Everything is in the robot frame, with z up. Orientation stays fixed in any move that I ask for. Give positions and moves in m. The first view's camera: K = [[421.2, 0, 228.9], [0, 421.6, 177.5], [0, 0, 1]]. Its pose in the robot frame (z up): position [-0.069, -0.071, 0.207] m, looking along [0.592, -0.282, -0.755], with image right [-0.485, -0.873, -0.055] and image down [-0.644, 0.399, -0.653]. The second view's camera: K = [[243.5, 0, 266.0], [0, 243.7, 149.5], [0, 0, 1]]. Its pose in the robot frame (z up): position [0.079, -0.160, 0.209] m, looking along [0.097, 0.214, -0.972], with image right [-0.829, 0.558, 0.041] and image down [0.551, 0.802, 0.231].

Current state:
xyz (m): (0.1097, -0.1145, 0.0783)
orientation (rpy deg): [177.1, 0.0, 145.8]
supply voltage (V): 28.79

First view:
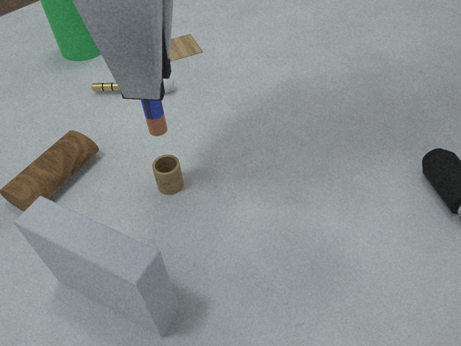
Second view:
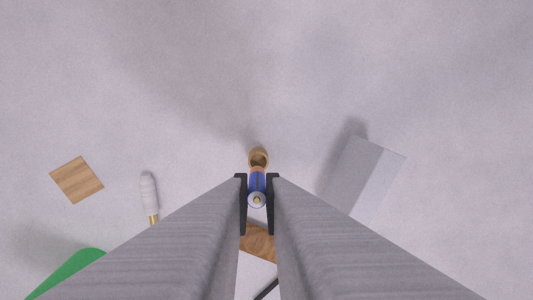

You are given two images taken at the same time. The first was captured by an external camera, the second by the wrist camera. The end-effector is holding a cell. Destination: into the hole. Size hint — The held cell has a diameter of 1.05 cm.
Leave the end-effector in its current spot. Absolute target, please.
(0.1097, -0.1145, 0.0783)
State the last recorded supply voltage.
28.79 V
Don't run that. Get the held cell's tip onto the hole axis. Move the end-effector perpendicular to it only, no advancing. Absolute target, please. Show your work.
Now at (0.1097, -0.1145, 0.0783)
Move by (-0.0007, 0.0008, 0.0000)
x: 0.1097 - 0.0007 = 0.1090
y: -0.1145 + 0.0008 = -0.1137
z: 0.0783 + 0.0000 = 0.0783
So: (0.1090, -0.1137, 0.0783)
